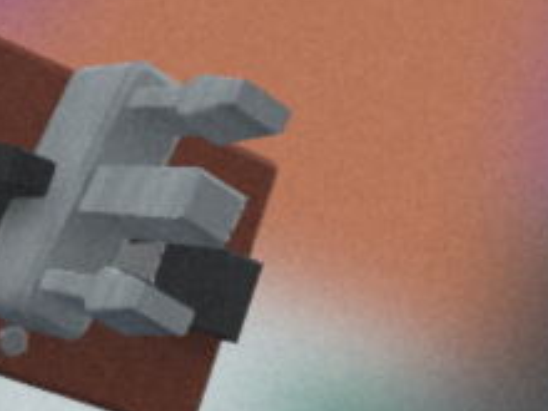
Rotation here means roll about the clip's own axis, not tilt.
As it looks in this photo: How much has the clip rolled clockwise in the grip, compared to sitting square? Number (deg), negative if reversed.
9
